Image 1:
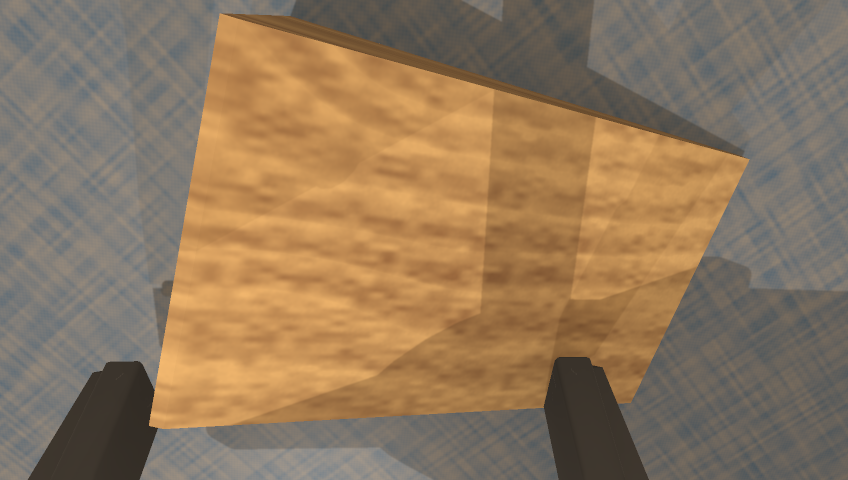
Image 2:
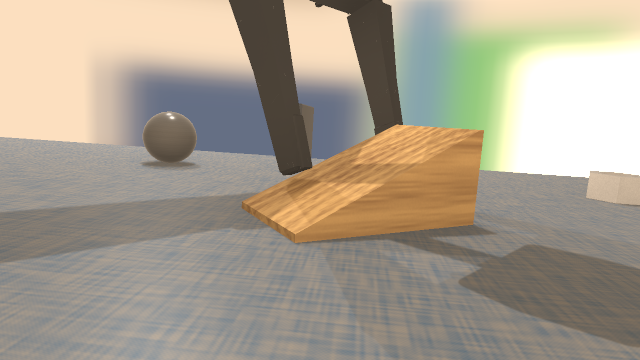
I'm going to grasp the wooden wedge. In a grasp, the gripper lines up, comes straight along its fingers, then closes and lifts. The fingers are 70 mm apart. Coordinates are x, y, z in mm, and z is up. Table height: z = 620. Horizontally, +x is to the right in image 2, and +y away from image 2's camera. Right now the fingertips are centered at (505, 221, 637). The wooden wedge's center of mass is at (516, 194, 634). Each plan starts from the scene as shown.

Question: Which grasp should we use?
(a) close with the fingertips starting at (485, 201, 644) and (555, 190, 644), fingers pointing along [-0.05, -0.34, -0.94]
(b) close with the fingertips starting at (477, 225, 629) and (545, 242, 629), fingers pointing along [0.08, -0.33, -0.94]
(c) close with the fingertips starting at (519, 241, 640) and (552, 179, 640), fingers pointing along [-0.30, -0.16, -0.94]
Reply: (c)
